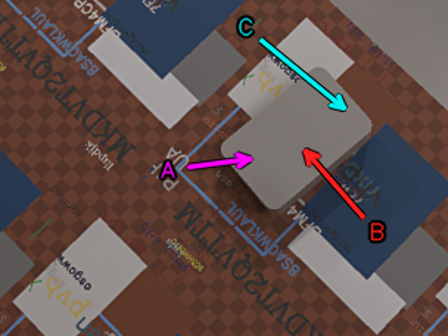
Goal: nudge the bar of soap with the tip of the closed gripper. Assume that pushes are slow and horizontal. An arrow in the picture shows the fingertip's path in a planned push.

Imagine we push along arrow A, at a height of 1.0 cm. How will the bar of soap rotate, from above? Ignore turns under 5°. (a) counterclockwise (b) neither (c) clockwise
b
